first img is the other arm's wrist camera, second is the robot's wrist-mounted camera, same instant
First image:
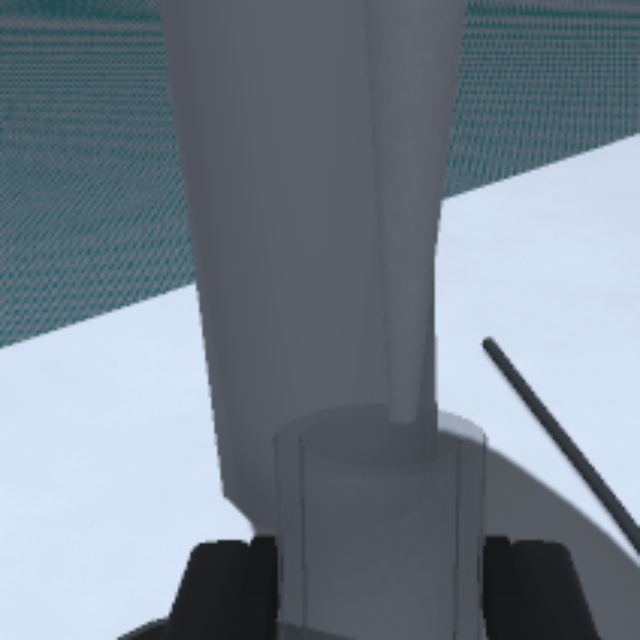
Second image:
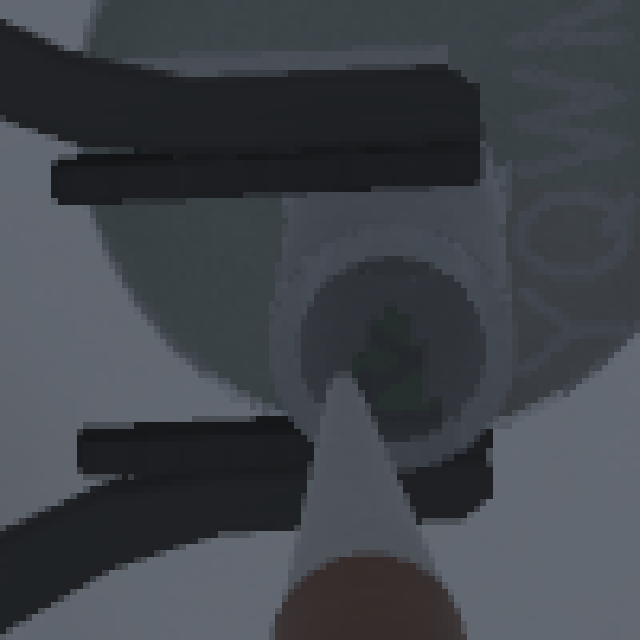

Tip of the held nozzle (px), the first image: [402, 419]
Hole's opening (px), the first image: [380, 438]
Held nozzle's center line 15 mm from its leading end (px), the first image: [408, 195]
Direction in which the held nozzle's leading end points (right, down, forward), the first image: [-0.02, 0.94, 0.35]
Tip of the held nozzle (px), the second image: [343, 388]
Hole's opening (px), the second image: [392, 350]
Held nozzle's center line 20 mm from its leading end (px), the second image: [354, 497]
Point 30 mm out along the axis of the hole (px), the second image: [388, 505]
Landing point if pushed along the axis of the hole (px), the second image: [344, 376]
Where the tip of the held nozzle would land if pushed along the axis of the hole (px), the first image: [402, 453]
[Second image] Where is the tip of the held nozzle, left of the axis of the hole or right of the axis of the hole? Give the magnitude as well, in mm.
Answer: 2.9 mm left
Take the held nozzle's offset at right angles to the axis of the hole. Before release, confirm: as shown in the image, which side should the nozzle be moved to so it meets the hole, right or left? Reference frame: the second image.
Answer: Right
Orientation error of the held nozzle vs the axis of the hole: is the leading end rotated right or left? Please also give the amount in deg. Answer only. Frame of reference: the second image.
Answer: 3 deg left
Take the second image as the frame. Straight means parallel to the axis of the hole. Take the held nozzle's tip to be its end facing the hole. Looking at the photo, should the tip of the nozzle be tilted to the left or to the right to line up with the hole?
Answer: To the right.
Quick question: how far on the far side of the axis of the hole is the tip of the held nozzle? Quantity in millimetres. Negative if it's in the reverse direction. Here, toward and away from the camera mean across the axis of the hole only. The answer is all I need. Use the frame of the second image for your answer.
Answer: 1.8
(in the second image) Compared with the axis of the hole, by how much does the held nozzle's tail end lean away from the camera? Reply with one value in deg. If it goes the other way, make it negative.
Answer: 1
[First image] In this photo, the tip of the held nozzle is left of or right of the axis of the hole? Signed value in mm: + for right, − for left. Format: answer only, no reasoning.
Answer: 1.5
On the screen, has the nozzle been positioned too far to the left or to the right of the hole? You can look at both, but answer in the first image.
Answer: It has been positioned too far to the right.
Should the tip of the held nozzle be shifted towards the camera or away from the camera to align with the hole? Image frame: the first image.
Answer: Away
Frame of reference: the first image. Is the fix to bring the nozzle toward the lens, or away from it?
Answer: Away from the lens, 3.0 mm.
